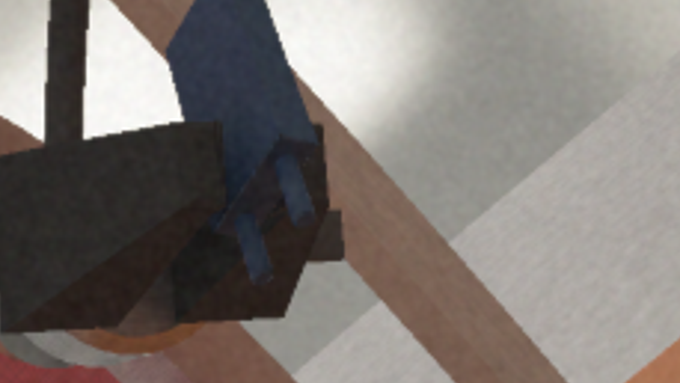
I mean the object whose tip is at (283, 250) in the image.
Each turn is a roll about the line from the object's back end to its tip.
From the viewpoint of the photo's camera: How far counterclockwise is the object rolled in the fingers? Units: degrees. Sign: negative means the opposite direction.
-15

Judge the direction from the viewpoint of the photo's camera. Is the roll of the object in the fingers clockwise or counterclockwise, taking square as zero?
clockwise

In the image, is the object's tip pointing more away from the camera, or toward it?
toward

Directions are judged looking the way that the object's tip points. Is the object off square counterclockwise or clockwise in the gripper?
counterclockwise
